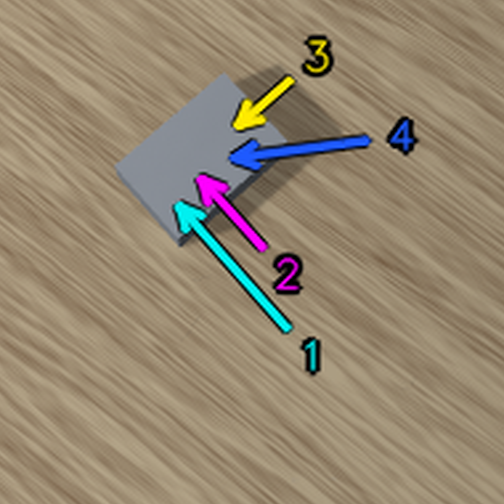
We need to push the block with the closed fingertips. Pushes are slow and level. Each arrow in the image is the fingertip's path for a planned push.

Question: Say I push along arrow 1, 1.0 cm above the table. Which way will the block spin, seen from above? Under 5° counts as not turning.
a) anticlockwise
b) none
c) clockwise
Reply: c
